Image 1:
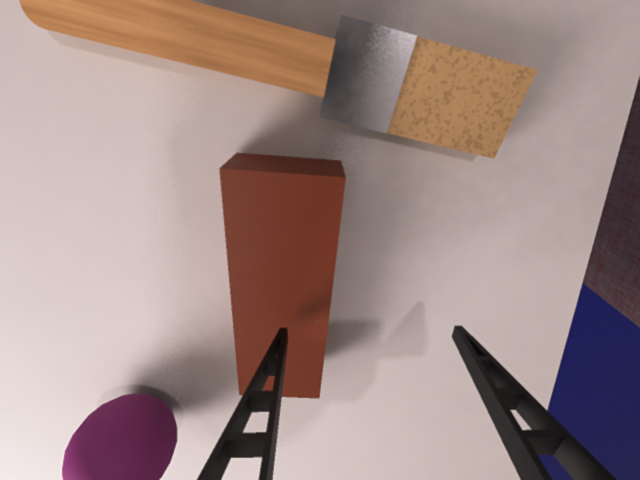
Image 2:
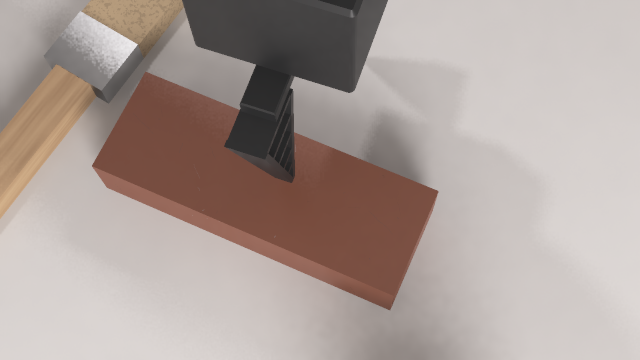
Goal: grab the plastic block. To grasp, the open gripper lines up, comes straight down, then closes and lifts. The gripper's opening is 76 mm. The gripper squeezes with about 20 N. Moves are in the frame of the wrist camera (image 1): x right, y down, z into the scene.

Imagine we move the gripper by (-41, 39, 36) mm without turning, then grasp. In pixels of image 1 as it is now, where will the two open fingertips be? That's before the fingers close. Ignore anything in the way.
(224, 380) and (355, 379)

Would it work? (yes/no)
yes

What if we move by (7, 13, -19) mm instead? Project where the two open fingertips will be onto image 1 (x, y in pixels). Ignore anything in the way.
(300, 379) and (491, 377)
